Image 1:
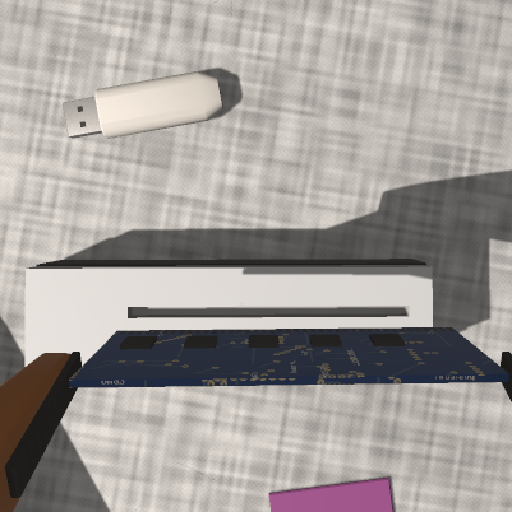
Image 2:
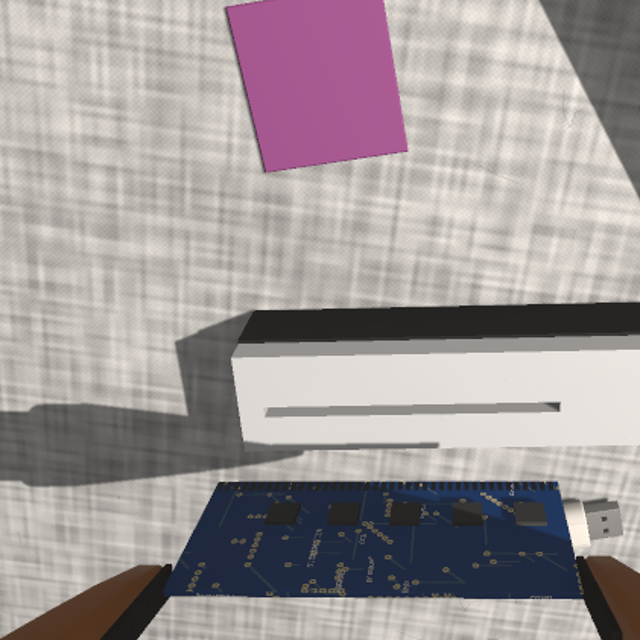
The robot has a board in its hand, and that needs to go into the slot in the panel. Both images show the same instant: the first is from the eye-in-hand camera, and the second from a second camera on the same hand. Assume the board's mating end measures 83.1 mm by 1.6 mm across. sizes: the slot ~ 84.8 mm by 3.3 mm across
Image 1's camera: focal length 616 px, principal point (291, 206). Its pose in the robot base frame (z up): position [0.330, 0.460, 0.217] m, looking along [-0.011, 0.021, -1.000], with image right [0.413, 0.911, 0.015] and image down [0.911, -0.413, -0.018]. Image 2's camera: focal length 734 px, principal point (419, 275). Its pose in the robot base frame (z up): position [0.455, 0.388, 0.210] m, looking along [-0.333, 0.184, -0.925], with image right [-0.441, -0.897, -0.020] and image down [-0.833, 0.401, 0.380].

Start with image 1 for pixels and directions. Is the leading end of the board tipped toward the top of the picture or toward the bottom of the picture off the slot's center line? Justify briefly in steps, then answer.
Leading end at (286, 331)
30 mm back along its center line: (290, 369)
If it were straight, that would be at (287, 359)
The difference has a component of 9.8 px toward the bottom of the picture
At about 5.01 px/mm, that's 9.8 / 5.01 = 2.0 mm
Its tail end leans asin(2.0 / 30) = 4° that way, so its leading end points toward the top of the picture
So: Up
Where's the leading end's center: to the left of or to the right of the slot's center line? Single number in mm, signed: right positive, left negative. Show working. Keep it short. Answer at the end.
Leading end at (286, 331), slot at (268, 311)
Gap along the axis ≈ 32.7 mm
Pushed straight in, it lands at (285, 311)
Its miss has a component of 16.9 px right
Scale that way ≈ 3.32 px/mm
Offset = 16.9 / 3.32 = 5.1 mm
So: 5.1
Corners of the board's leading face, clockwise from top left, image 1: (125, 330), (444, 327), (444, 333), (125, 336)
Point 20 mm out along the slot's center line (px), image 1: (267, 323)
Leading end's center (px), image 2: (386, 483)
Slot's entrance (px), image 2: (411, 409)
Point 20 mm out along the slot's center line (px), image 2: (408, 451)
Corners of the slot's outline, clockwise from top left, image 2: (264, 407), (559, 402), (558, 412), (266, 417)
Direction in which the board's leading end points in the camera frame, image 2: [0.04, -0.32, 0.95]
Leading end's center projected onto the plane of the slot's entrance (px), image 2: (393, 410)
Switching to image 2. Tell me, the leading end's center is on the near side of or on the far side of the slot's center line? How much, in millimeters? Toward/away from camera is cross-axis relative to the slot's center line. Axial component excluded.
0.6 mm to the far side
